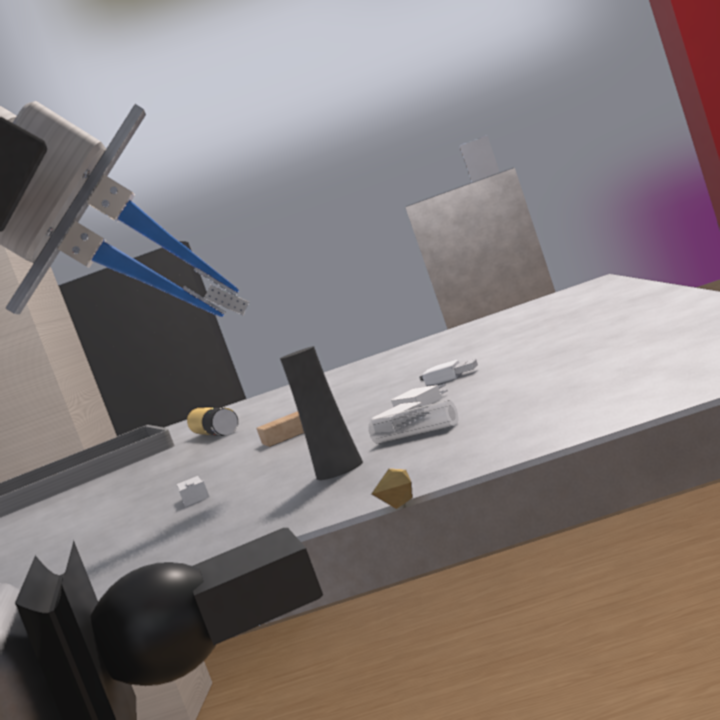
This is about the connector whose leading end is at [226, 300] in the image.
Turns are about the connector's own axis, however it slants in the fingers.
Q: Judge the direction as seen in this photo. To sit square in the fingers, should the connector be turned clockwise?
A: Yes
